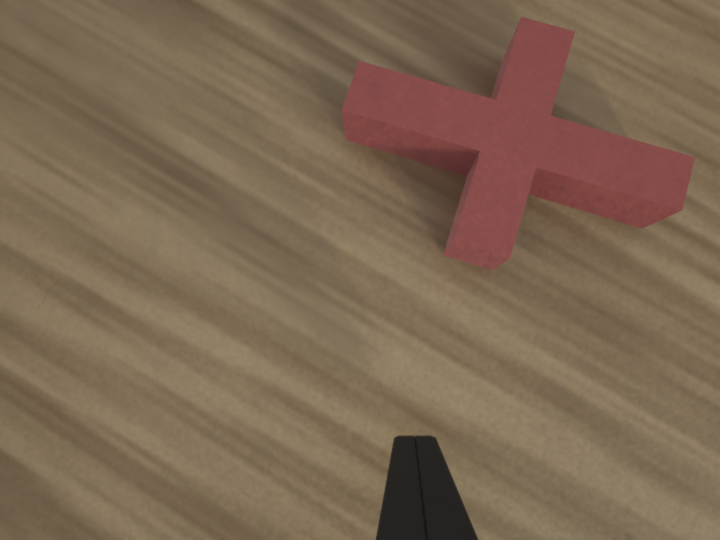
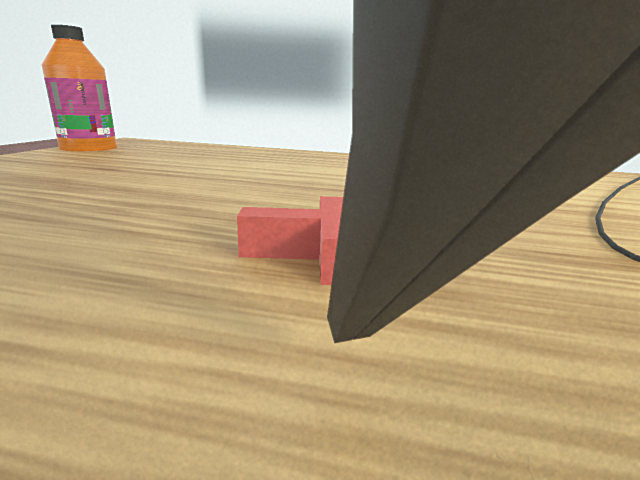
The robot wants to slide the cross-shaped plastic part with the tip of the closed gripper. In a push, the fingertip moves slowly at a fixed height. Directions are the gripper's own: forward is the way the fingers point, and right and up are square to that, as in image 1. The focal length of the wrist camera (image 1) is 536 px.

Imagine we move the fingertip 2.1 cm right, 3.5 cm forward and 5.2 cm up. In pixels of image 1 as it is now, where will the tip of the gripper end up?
(485, 207)

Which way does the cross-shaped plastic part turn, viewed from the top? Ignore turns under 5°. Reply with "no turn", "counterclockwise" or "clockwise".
no turn
